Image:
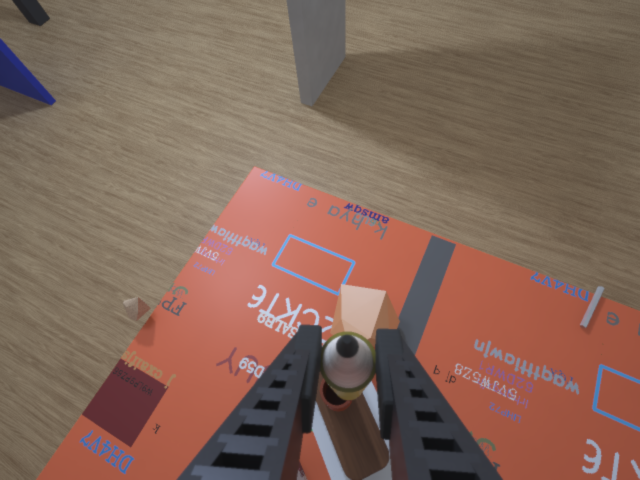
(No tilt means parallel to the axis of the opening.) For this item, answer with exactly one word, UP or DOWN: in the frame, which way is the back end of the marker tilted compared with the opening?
DOWN
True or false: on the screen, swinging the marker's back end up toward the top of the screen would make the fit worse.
False
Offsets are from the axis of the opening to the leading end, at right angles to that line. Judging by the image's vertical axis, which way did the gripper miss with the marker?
Up
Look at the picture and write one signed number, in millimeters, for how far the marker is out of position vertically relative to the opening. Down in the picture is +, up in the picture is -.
-1.2 mm
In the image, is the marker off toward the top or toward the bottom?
Top
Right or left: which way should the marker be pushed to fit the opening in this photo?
It should be pushed to the left.
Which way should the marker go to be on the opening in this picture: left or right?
left
